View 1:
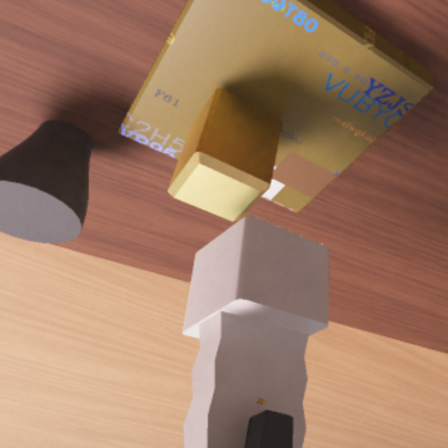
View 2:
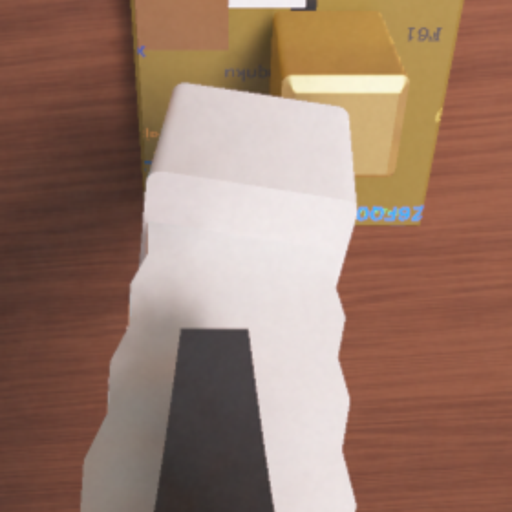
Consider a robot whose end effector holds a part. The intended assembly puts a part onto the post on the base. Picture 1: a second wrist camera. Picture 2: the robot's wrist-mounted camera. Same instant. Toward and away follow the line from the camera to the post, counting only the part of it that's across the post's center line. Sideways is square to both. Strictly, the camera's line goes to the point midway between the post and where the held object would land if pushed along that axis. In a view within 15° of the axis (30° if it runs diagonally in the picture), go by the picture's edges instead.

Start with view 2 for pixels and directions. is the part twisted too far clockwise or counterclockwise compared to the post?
clockwise
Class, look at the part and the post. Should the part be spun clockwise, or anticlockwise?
anticlockwise
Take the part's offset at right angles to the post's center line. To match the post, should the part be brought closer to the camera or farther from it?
Farther
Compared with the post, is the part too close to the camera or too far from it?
Too close
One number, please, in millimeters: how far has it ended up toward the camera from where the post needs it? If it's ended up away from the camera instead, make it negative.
+4 mm
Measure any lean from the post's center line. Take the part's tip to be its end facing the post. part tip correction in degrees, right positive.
-5
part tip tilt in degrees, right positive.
5
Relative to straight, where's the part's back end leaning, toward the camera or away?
It's leaning toward the camera.
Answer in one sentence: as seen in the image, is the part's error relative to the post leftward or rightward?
Its error is leftward.
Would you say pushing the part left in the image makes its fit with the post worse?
Yes
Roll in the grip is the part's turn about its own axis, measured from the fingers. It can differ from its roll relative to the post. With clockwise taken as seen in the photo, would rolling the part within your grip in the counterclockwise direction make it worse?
No
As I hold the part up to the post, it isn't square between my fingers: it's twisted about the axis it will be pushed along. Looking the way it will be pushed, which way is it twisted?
Clockwise
